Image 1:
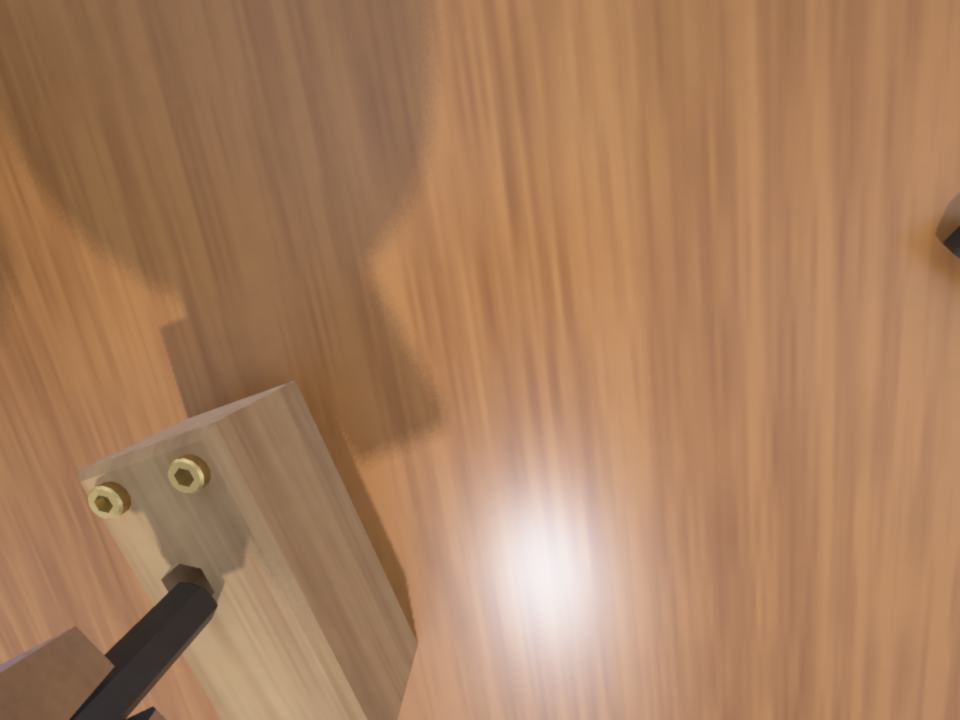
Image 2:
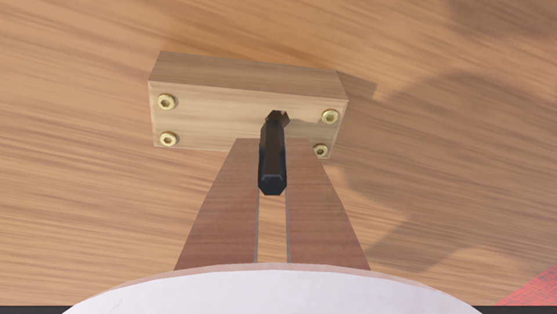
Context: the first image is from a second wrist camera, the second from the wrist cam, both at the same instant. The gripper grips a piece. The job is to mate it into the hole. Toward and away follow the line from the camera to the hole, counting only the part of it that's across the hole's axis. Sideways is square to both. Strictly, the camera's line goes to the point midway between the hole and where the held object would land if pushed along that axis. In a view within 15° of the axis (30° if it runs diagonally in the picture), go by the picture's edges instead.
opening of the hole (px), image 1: (187, 586)
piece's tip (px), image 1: (198, 598)
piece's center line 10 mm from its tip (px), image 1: (134, 665)
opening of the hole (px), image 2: (277, 120)
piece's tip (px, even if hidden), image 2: (272, 128)
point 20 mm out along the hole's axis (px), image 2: (282, 159)
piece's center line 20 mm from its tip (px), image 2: (272, 160)
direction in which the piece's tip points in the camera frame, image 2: [0.00, -0.53, 0.85]
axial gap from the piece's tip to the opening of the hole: 1.6 mm
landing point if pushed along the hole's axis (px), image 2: (271, 125)
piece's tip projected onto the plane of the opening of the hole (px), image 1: (205, 590)
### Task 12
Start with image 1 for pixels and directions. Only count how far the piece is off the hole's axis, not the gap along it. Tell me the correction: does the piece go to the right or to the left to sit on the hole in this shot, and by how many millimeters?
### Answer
To the left, 2.5 millimeters
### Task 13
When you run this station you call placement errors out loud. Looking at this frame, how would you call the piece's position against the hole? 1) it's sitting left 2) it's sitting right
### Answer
2
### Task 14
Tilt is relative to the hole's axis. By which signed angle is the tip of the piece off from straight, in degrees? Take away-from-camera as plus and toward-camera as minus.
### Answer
-9.6°
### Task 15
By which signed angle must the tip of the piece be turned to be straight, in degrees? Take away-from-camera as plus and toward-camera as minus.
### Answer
+9.6°
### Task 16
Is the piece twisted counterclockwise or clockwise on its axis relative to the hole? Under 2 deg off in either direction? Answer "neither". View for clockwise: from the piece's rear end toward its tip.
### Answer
counterclockwise
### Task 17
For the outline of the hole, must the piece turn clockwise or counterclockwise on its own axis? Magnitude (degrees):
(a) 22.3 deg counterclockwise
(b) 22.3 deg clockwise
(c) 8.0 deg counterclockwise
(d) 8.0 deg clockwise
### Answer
d
